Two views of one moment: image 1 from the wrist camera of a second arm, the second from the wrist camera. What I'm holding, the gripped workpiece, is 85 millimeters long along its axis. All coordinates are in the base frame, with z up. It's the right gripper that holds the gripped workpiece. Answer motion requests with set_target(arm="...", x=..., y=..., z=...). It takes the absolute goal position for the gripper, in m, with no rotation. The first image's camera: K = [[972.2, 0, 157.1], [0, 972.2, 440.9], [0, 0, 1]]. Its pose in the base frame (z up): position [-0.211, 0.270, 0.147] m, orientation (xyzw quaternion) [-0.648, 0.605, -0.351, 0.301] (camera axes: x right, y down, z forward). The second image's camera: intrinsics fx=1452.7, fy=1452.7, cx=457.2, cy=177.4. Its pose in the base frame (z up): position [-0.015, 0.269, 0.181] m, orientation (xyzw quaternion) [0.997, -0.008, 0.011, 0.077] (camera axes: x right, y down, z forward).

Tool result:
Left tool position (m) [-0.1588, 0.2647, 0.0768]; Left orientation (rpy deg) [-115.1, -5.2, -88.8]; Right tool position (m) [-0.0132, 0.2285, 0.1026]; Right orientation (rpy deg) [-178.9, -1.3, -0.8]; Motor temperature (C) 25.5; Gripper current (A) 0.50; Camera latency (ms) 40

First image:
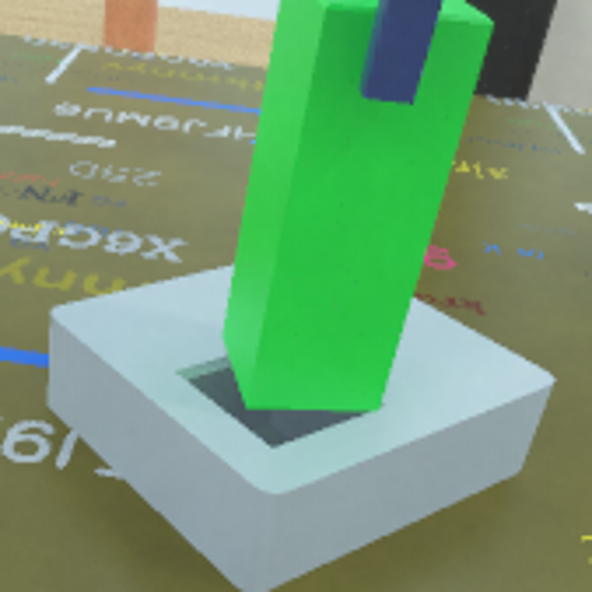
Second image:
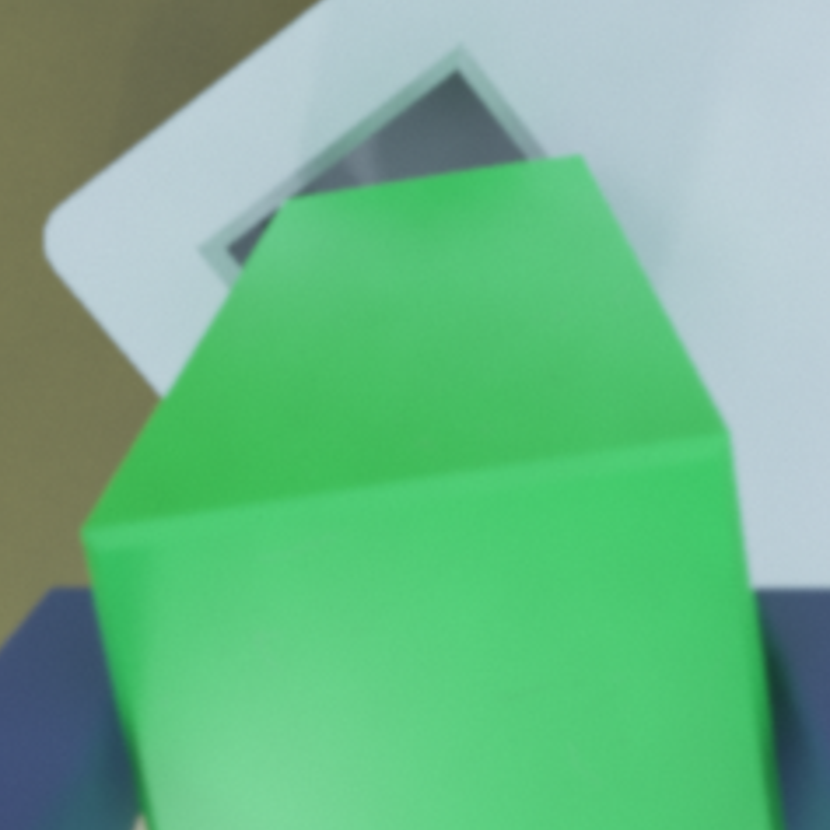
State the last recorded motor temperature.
25.5 C
